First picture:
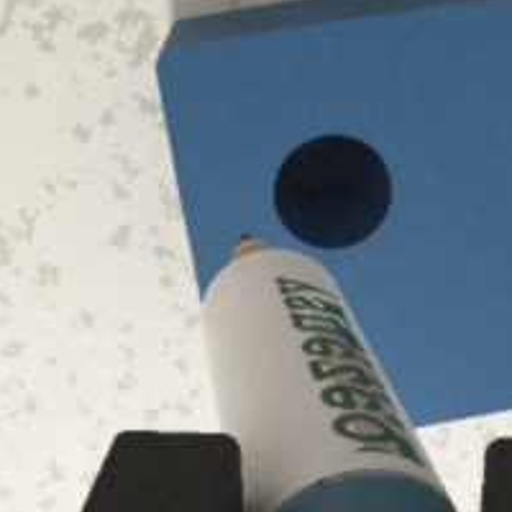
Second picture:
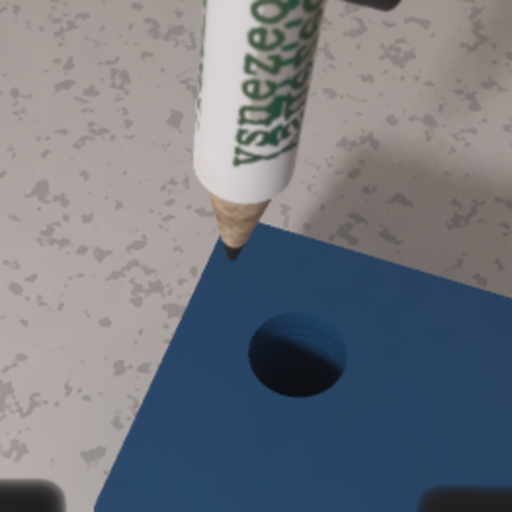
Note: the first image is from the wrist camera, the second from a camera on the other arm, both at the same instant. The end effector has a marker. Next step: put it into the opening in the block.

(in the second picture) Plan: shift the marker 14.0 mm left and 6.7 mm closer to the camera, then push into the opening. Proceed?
No. That move goes the wrong way. Tilt the marker's rear end 4.0 deg left and 2.1 deg farther from the camera, pivoting on its leading end. Move the marker 14.0 mm right and 6.7 mm closer to the camera. Then push it straight in.
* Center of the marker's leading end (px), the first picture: (245, 239)
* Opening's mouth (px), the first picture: (333, 192)
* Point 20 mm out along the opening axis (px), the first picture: (347, 227)
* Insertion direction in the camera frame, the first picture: [-0.12, -0.37, 0.92]
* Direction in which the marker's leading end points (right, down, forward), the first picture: [-0.19, -0.37, 0.91]
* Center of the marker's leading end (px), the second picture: (232, 257)
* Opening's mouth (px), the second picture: (297, 353)
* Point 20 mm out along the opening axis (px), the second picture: (302, 302)
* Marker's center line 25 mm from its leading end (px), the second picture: (241, 179)
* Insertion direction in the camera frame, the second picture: [0.01, 0.51, 0.86]
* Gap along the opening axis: 24.3 mm
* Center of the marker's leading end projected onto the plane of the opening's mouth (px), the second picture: (232, 323)
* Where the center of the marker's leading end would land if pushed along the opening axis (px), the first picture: (242, 195)
